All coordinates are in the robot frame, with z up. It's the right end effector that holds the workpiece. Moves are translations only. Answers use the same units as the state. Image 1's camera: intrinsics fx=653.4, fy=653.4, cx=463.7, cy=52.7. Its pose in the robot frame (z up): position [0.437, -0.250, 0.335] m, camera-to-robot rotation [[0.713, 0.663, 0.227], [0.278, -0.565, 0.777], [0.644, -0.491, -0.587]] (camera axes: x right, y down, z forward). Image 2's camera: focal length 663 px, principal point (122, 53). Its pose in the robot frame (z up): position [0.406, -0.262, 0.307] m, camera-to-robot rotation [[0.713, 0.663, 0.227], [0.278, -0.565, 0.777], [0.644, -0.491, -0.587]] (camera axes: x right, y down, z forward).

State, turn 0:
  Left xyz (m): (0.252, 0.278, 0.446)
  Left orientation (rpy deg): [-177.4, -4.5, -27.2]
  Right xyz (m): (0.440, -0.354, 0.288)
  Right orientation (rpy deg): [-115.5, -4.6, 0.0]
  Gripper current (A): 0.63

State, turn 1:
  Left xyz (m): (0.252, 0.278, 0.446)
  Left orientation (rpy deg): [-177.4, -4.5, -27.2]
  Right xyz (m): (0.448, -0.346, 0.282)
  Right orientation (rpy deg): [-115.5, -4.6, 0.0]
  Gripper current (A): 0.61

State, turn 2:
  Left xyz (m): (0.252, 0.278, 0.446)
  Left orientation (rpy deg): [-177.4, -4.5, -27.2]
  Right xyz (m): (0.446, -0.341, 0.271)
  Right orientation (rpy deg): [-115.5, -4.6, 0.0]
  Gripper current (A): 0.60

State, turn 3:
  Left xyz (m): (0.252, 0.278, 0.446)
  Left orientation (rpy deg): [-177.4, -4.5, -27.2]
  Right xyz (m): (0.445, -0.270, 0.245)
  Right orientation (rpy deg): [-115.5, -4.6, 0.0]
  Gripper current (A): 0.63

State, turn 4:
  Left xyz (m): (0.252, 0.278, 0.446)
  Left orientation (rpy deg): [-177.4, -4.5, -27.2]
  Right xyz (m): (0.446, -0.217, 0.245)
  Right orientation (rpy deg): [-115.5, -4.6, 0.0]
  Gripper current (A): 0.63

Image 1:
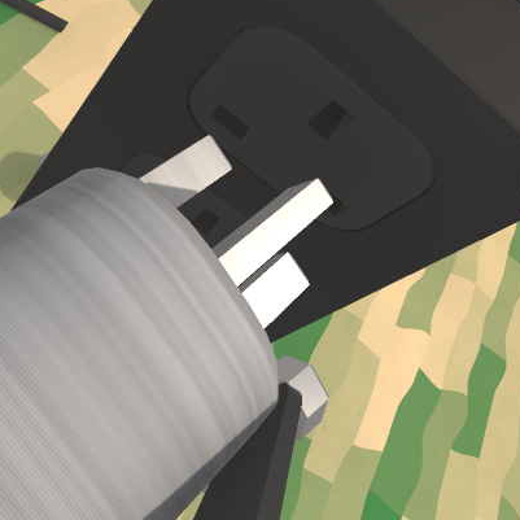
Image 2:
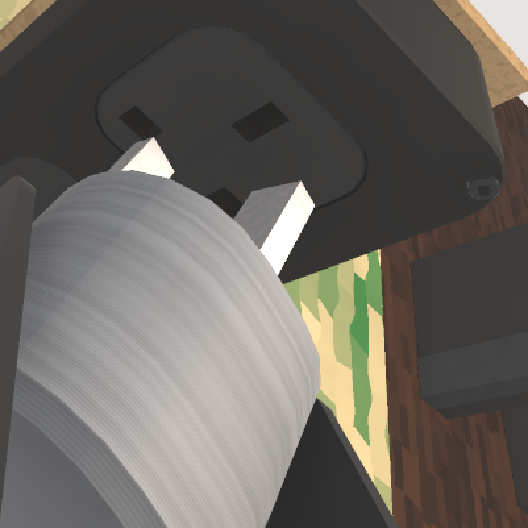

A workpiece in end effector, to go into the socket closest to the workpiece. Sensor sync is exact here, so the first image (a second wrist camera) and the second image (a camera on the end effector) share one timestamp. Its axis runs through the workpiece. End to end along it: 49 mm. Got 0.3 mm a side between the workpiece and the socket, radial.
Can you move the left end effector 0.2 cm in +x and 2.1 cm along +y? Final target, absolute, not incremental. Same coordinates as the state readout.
(0.254, 0.299, 0.446)

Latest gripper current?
0.63 A

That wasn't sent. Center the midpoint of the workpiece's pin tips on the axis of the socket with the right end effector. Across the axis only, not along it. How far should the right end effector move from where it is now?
(-0.002, 0.000, -0.004)
